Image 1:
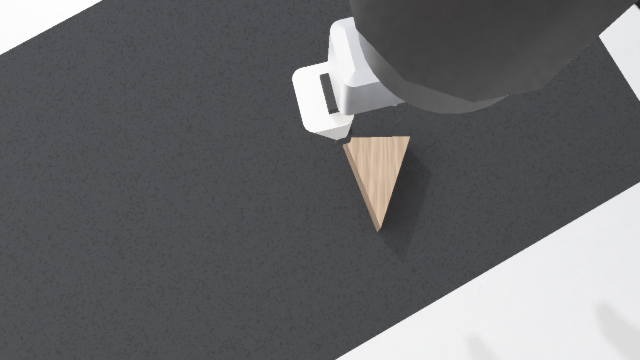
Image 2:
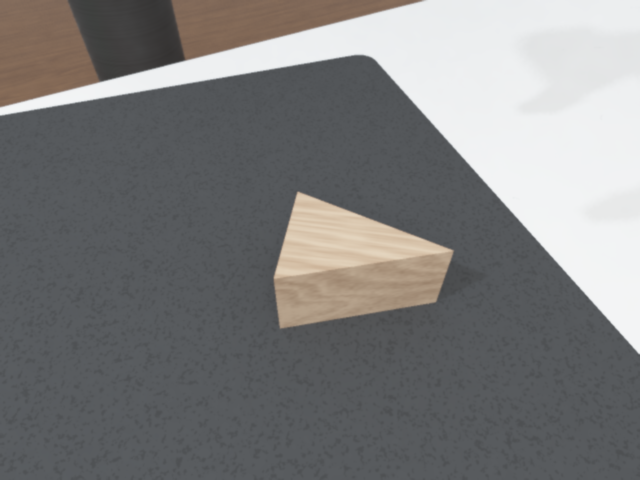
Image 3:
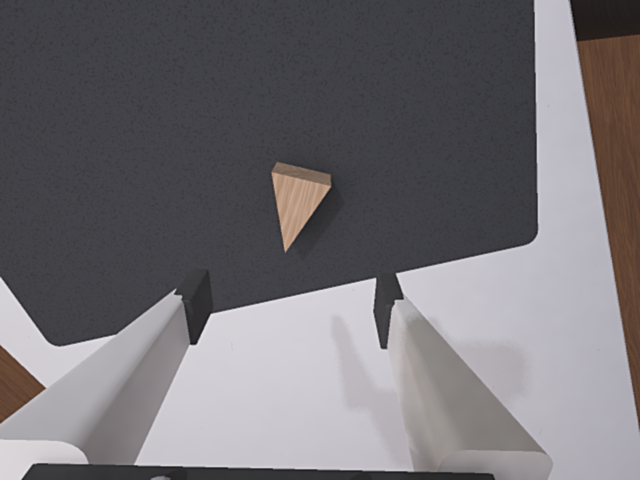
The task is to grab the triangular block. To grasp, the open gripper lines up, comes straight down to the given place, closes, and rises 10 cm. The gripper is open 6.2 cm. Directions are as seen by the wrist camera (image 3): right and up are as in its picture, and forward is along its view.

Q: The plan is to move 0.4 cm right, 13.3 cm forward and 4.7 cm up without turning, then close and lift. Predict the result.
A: It's held firmly, and lifts cleanly.

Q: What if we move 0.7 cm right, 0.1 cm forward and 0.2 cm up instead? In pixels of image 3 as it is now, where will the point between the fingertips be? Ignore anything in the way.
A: [312, 284]

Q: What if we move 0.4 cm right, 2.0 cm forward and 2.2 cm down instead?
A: [306, 336]

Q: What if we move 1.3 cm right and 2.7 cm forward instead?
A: [327, 282]

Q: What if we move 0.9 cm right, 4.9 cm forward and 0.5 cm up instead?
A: [317, 267]

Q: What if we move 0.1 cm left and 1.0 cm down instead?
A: [289, 318]

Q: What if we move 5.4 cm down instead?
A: [293, 432]

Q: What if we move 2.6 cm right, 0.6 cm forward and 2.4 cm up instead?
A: [358, 228]

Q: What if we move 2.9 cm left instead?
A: [217, 291]
